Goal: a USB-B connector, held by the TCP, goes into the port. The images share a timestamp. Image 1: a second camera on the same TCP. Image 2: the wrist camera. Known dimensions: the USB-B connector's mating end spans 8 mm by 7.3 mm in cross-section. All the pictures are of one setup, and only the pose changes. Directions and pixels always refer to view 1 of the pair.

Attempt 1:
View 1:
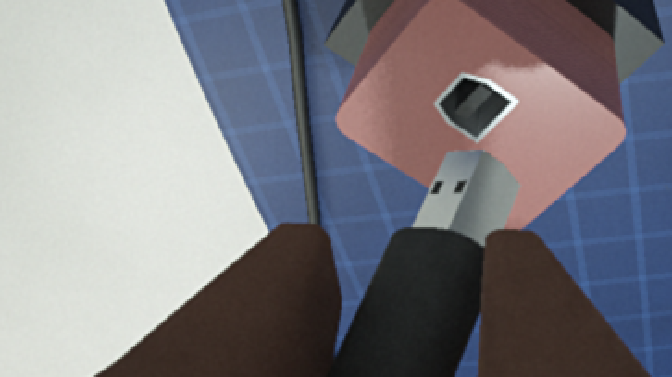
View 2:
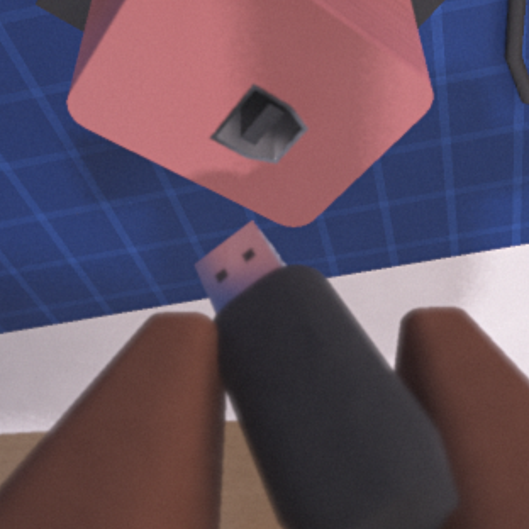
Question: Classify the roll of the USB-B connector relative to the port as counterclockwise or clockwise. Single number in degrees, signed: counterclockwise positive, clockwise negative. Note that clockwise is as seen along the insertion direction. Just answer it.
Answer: -24

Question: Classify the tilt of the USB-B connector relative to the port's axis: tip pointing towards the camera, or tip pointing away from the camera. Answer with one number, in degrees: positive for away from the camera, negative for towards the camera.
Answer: -21

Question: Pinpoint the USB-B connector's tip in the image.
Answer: [481, 167]

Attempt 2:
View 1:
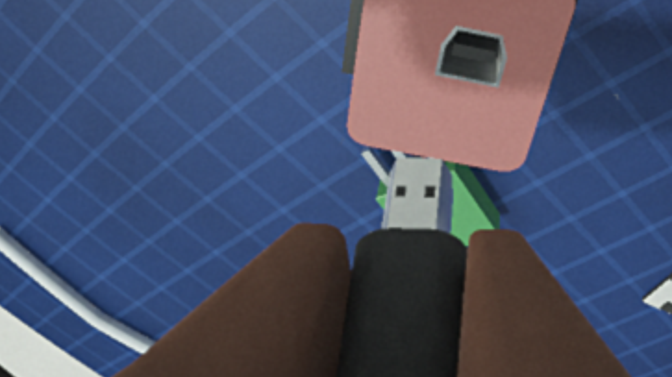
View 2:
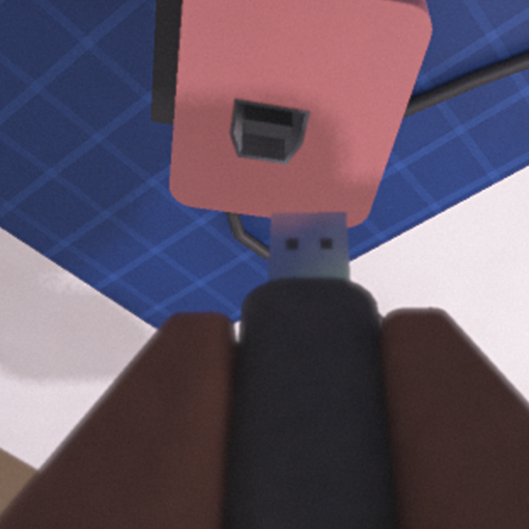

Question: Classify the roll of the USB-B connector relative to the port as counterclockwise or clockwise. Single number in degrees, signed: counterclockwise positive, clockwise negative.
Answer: 12

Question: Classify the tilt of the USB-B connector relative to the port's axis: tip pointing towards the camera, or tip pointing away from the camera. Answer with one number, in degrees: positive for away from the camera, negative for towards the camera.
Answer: -6

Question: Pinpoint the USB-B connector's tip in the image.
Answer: [421, 176]
